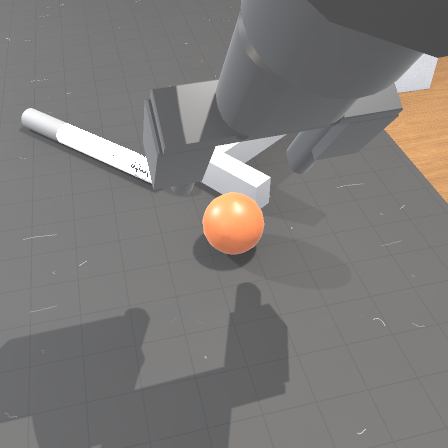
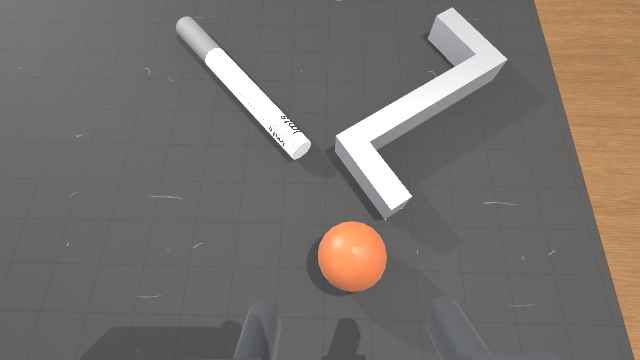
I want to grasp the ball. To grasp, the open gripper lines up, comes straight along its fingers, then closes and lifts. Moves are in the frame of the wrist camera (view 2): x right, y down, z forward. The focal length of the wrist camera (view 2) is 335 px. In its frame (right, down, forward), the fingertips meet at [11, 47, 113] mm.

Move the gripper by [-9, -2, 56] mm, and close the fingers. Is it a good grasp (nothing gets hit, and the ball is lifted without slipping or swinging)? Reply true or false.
false
